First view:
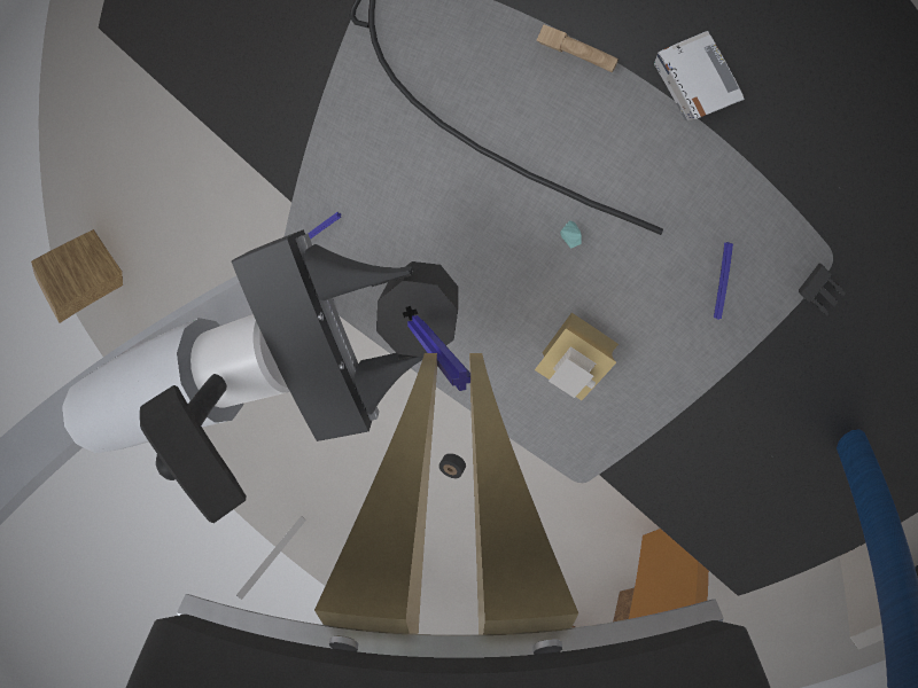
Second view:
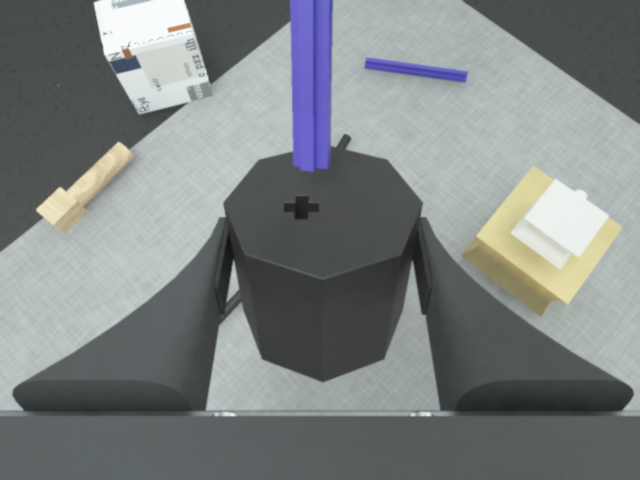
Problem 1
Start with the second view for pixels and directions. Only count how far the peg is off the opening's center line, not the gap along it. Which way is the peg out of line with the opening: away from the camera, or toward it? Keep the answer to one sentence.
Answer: It is out of line away from the camera.
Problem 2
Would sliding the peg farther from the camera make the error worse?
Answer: Yes
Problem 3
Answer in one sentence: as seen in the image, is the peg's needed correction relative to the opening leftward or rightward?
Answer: Its needed correction is leftward.
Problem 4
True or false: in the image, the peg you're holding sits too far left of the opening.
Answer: False
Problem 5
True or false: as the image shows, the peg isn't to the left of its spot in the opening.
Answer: True
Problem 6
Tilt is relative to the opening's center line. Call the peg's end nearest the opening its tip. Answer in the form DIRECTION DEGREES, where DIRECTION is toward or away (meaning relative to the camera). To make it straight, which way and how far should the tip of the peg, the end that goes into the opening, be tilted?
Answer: away 20
